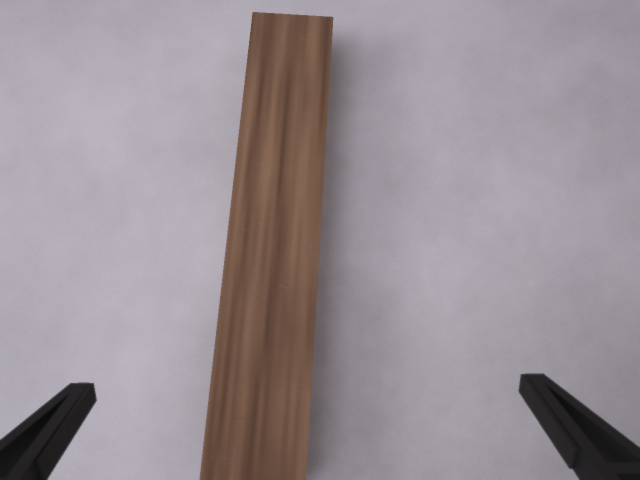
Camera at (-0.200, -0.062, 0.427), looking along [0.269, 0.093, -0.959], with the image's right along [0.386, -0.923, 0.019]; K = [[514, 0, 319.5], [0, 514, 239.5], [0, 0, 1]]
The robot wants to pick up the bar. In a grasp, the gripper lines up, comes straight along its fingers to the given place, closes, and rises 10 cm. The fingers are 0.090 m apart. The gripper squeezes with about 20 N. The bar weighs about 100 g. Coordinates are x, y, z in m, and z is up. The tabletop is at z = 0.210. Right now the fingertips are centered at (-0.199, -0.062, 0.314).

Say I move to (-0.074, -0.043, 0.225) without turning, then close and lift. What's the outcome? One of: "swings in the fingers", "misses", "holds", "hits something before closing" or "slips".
hits something before closing

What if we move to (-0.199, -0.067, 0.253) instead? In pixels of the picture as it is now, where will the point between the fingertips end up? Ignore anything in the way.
(324, 395)

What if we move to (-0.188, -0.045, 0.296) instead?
(265, 318)

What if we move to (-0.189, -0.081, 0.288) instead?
(392, 383)

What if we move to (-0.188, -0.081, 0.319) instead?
(417, 373)

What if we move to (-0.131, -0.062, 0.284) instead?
(396, 174)

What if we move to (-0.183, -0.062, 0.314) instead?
(336, 320)

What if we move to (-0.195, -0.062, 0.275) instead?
(314, 377)
